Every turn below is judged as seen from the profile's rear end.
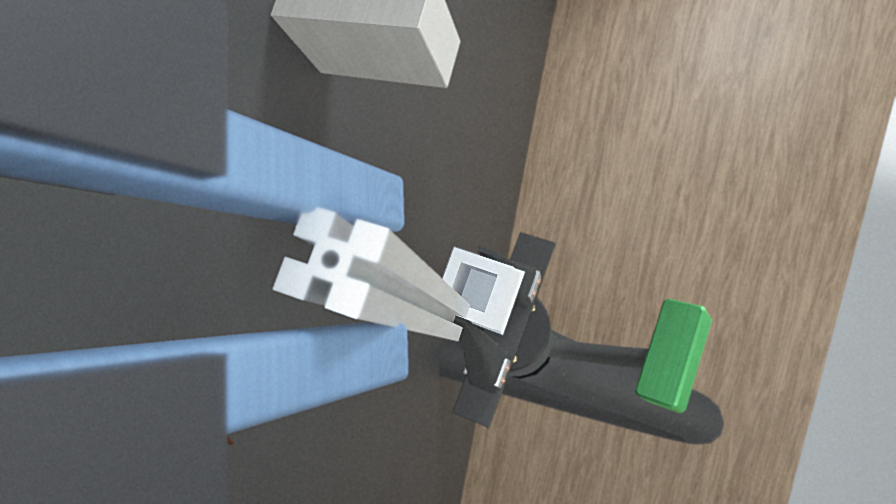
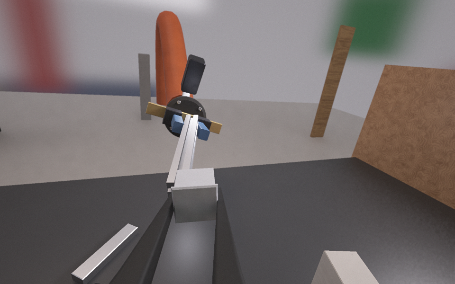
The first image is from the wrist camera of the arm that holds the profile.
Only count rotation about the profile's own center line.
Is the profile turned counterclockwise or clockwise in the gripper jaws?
clockwise
